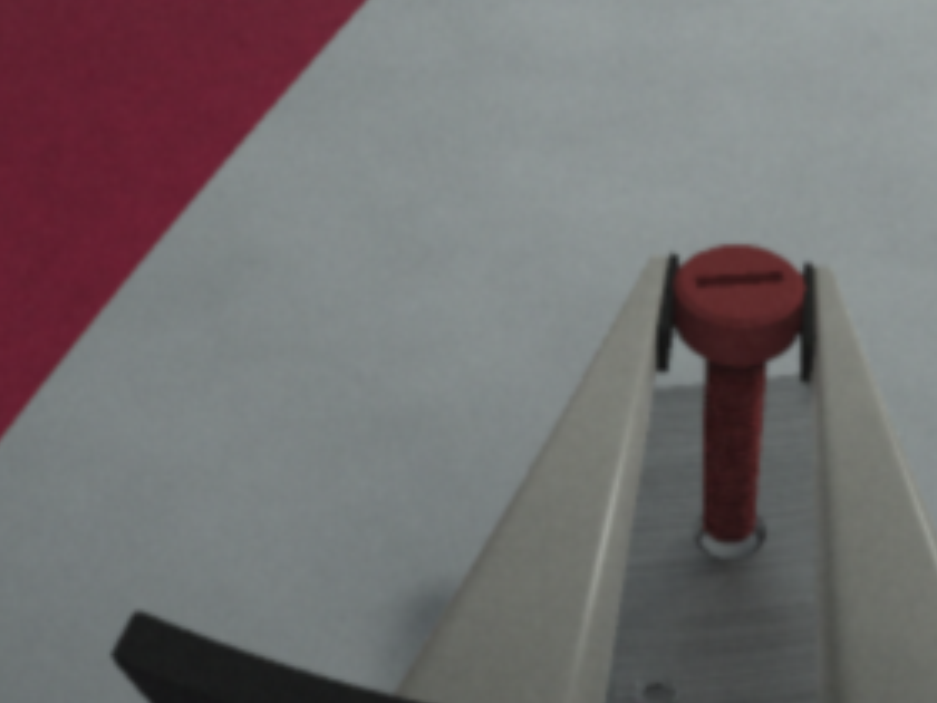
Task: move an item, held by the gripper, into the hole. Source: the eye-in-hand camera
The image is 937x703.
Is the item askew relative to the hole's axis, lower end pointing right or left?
left
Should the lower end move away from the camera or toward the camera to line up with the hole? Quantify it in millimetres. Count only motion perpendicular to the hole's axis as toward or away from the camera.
away, 0.2 mm
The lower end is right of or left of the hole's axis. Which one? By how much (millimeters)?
left, 0.1 mm
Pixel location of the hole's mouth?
[729, 531]
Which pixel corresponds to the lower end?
[728, 525]
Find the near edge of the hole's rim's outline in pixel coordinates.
[730, 554]
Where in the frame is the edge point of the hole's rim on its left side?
[699, 531]
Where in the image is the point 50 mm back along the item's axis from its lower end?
[738, 297]
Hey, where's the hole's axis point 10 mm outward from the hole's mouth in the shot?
[728, 495]
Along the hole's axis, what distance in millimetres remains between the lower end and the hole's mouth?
2.1 mm
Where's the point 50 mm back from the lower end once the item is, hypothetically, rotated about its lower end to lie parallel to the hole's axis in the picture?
[724, 297]
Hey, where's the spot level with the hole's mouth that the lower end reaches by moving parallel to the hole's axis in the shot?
[728, 532]
